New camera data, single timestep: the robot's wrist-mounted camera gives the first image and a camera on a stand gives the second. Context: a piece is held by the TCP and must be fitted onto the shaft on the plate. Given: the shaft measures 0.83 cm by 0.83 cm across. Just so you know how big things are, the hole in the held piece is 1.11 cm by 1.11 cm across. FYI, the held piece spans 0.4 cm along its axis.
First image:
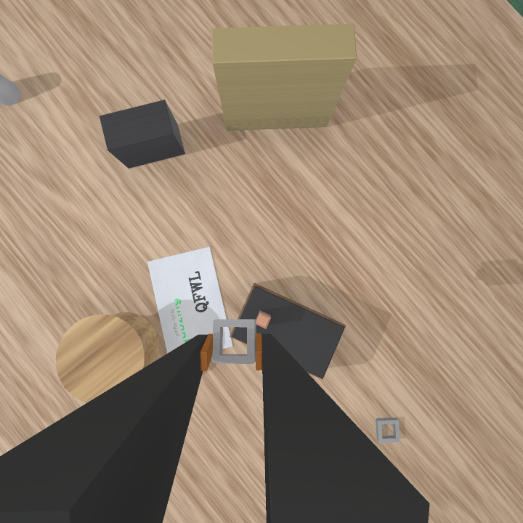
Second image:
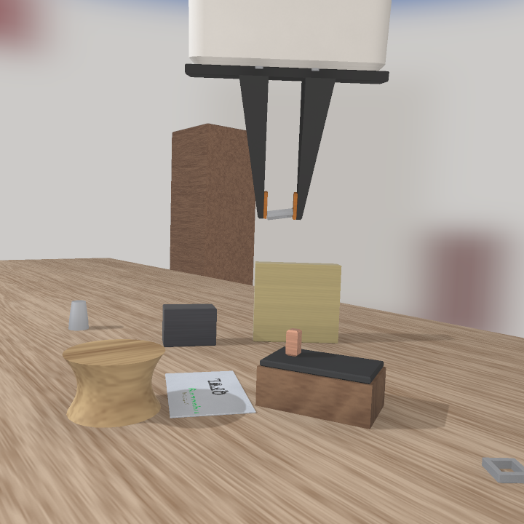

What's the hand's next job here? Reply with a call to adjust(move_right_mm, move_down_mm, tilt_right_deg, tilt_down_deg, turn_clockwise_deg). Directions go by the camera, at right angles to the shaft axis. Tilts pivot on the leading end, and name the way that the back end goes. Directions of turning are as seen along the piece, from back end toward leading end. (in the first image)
adjust(12.3, 2.4, 9, 6, 25)

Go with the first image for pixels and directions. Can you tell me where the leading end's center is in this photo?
(235, 340)

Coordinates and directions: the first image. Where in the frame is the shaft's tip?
(262, 321)

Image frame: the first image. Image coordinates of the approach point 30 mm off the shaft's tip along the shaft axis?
(263, 328)

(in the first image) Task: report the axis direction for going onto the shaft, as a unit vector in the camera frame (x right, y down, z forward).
[-0.01, 0.07, 1.00]

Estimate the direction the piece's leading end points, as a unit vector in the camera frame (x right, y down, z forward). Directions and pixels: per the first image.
[0.14, 0.16, 0.98]

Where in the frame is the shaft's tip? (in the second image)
(294, 329)

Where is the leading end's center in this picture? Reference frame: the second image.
(280, 217)

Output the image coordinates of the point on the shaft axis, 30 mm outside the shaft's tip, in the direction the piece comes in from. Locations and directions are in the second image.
(295, 286)

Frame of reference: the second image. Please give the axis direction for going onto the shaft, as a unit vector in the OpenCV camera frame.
[-0.03, 1.00, 0.08]

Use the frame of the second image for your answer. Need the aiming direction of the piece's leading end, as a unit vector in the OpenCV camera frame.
[0.12, 0.99, -0.02]

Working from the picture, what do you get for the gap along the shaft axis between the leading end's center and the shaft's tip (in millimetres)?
76.4

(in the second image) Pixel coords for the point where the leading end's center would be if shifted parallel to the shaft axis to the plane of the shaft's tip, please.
(276, 328)

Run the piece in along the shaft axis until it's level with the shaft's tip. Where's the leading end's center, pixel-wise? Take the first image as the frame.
(244, 317)

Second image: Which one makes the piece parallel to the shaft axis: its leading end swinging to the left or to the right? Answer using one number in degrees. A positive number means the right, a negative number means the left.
-8.8

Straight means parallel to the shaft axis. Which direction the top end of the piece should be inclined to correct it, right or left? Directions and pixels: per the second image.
It should be inclined to the right.
